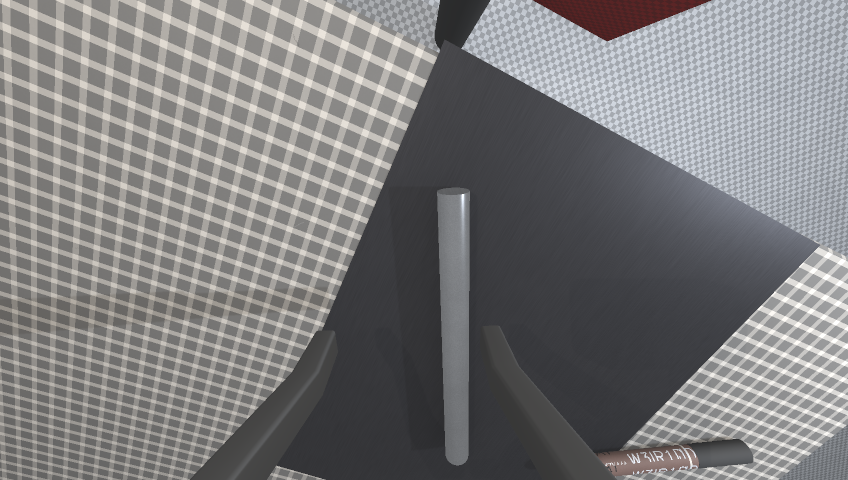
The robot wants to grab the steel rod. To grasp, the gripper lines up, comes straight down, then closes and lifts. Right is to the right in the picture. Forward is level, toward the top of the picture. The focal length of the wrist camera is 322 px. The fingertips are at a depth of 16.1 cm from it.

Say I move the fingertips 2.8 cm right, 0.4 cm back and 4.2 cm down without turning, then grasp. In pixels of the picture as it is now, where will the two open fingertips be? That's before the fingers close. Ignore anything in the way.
(398, 302) and (513, 299)

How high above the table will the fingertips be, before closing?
0.6 cm

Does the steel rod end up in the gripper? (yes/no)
yes
